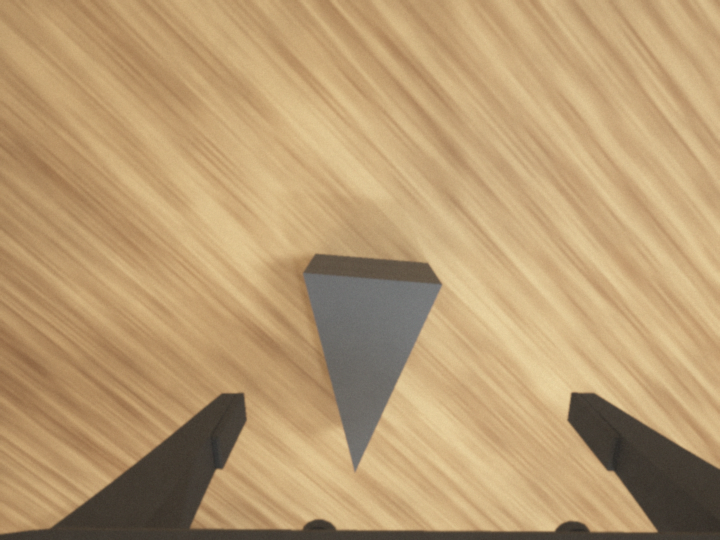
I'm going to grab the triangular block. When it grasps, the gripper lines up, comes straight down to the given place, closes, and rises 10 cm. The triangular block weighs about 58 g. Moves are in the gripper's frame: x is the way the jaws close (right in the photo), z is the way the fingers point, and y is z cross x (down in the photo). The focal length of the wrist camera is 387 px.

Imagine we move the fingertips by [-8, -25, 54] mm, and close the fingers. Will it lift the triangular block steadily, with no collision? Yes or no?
Yes
